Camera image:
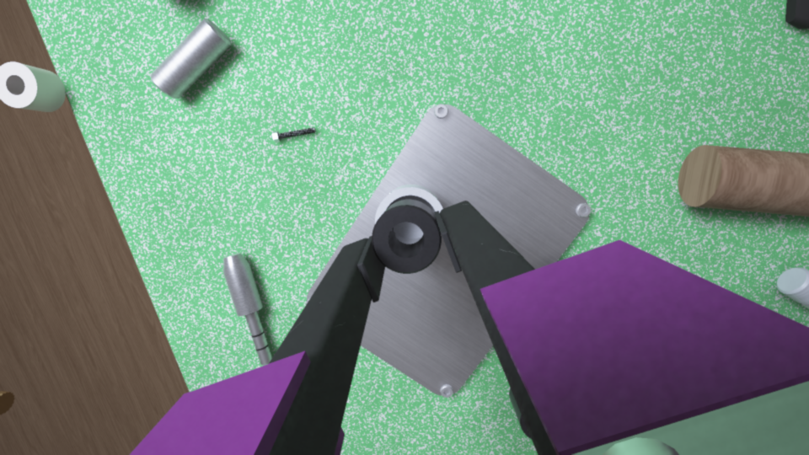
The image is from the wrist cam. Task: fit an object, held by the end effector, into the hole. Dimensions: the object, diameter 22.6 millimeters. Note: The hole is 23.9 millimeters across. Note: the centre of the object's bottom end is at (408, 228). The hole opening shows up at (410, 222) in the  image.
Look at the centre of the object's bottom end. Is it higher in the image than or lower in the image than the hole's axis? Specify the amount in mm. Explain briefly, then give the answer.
Leading end at (408, 228), hole at (410, 222)
Gap along the axis ≈ 21.4 mm
Pushed straight in, it lands at (410, 221)
Its miss has a component of 1.3 px toward the top of the picture
Scale that way ≈ 2.29 px/mm
Offset = 1.3 / 2.29 = 0.6 mm
Final answer: 0.6 mm higher
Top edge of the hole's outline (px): (410, 195)
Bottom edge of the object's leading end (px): (408, 257)
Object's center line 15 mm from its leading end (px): (407, 235)
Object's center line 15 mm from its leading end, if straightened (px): (407, 235)
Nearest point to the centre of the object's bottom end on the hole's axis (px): (409, 230)
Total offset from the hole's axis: 0.6 mm
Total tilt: 1 degree
